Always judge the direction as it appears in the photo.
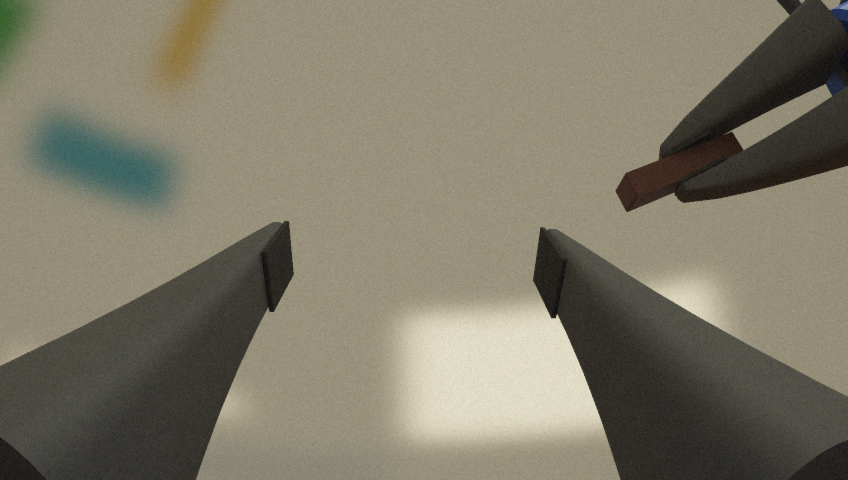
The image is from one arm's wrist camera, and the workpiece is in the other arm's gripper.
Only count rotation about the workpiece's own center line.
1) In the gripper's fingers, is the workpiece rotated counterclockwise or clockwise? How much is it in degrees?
0°

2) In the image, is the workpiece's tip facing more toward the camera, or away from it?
toward
